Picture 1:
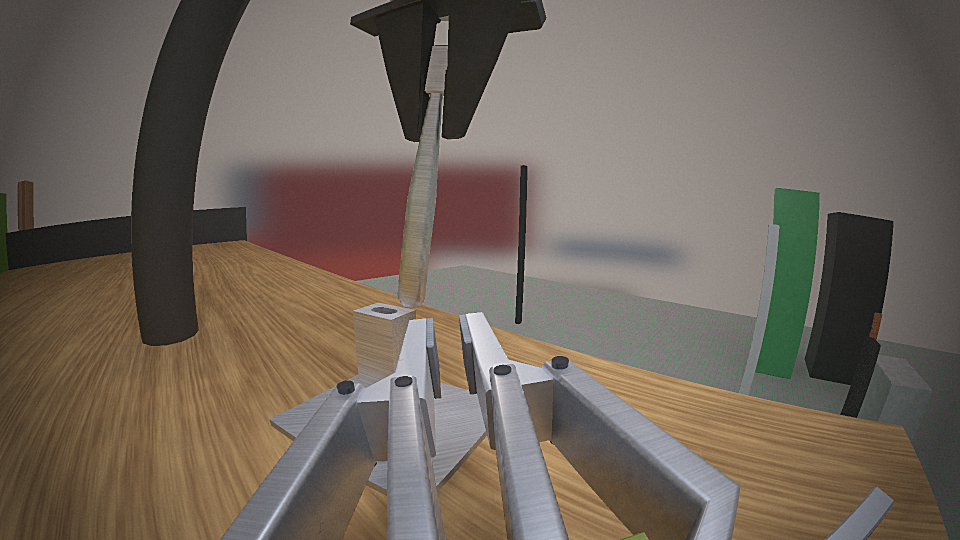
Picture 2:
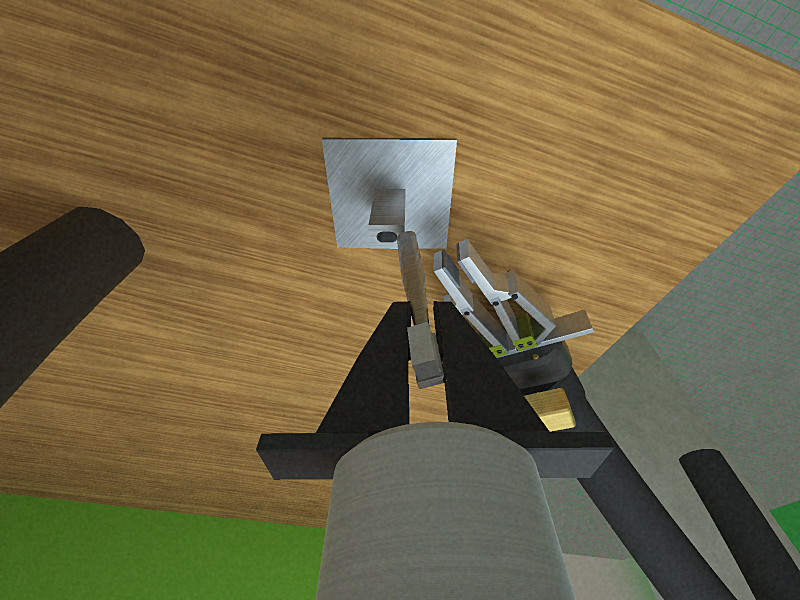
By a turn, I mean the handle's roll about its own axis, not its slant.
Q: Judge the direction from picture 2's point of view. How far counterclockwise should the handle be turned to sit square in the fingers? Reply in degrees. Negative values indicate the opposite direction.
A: -18
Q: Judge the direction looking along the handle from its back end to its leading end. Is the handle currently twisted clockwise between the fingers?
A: No
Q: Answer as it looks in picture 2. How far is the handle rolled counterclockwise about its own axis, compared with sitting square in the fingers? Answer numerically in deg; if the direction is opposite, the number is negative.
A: 18
